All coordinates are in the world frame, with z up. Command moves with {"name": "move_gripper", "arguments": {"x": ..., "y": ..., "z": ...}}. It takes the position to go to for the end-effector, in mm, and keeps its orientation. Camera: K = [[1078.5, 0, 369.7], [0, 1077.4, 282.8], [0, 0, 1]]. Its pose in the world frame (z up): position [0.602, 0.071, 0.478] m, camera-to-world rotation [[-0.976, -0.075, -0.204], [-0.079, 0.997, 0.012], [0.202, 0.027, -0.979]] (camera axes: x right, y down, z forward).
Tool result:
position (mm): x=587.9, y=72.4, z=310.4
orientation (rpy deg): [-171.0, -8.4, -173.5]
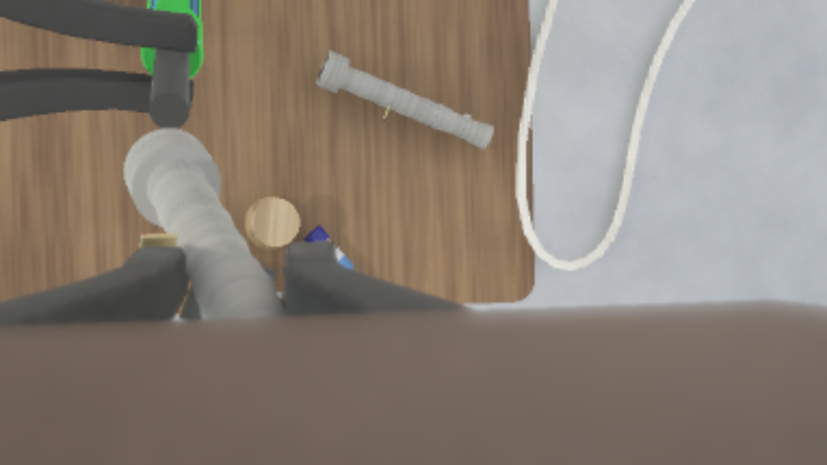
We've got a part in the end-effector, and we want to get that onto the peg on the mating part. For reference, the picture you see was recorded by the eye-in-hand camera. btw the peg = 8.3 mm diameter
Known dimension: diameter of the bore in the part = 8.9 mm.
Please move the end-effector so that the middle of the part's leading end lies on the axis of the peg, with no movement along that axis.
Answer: {"name": "move_gripper", "arguments": {"x": 588.1, "y": 71.2, "z": 311.0}}
